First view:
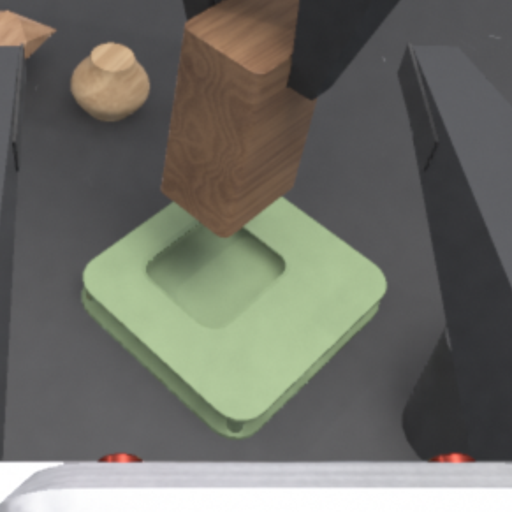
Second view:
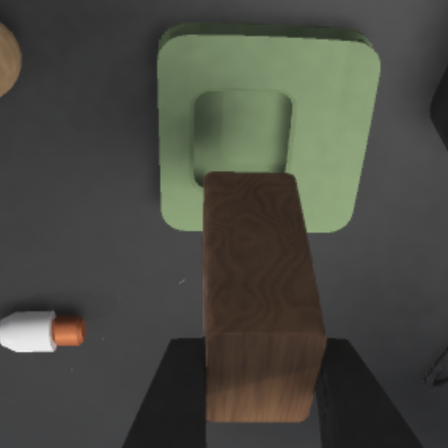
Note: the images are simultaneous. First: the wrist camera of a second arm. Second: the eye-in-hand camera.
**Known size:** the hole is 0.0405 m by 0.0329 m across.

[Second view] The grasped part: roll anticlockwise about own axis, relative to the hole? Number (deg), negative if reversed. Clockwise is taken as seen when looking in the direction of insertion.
0

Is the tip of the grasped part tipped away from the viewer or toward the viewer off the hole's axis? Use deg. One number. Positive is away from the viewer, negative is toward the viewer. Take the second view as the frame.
0

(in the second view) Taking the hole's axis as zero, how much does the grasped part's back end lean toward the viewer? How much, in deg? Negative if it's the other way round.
0

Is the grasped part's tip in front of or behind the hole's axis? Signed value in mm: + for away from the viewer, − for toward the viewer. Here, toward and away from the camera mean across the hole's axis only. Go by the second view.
2

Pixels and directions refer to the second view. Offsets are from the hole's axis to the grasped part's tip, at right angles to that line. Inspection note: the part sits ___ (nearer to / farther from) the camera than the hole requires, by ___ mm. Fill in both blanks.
Farther from, 2 mm

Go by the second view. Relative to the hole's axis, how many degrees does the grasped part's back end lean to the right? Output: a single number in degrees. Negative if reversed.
0
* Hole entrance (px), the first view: (216, 264)
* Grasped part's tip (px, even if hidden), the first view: (227, 187)
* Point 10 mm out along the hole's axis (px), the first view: (221, 245)
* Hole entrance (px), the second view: (241, 143)
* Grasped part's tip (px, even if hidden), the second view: (247, 218)
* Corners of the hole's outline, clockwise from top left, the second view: (194, 91), (294, 94), (283, 191), (193, 190)
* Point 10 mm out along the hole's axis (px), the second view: (243, 159)
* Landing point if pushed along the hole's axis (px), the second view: (239, 149)
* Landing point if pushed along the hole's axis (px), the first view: (210, 267)
